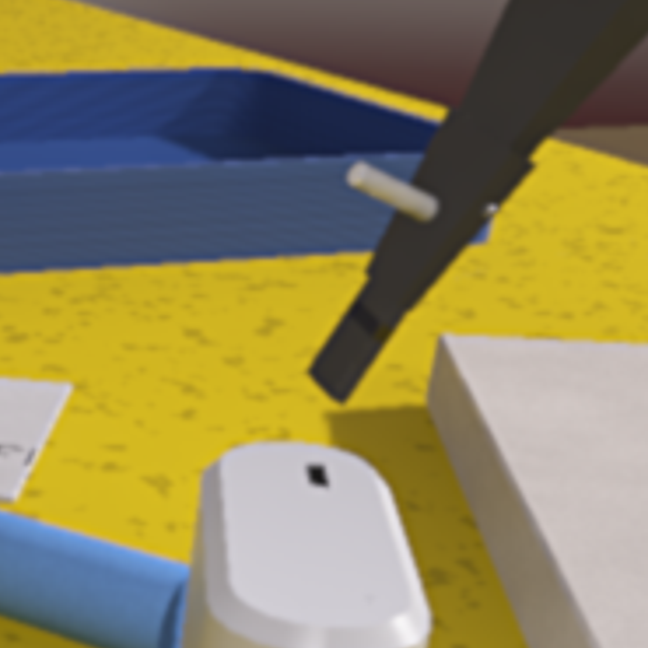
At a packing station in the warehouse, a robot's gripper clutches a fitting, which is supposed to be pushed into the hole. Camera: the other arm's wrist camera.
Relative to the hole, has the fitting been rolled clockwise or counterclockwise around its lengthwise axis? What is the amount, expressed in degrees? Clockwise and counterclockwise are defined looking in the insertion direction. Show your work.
Across its tip, its midline runs from (316, 385) to (329, 390)
Matched to the hole, that would run from (315, 383) to (330, 391)
So it's rolled about 27° counterclockwise
So: counterclockwise, 27°
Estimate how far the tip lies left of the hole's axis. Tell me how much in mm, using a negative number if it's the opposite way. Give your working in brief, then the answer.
Tip at (322, 387), hole at (317, 475)
Gap along the axis ≈ 9.5 mm
Pushed straight in, it lands at (307, 483)
Its miss has a component of 8.7 px left
Scale that way ≈ 10.28 px/mm
Offset = 8.7 / 10.28 = 0.8 mm
So: 0.8
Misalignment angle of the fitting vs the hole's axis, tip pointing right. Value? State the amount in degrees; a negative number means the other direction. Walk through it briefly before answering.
Tip at (322, 387)
30 mm back along its center line: (529, 79)
If it were straight, that would be at (379, 36)
The difference has a component of 157.6 px right
At about 12.29 px/mm, that's 157.6 / 12.29 = 12.8 mm
Its top leans asin(12.8 / 30) = 25° that way, so its tip points left
So: -25
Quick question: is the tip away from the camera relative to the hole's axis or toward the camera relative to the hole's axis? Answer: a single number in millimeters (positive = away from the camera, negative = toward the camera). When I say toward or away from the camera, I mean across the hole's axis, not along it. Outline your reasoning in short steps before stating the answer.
Tip at (322, 387), hole at (317, 475)
Gap along the axis ≈ 9.5 mm
Pushed straight in, it lands at (307, 483)
Its miss has a component of 8.7 px toward the camera
Scale that way ≈ 3.52 px/mm
Offset = 8.7 / 3.52 = 2.5 mm
So: -2.5
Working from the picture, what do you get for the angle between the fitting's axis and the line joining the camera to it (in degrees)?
78°
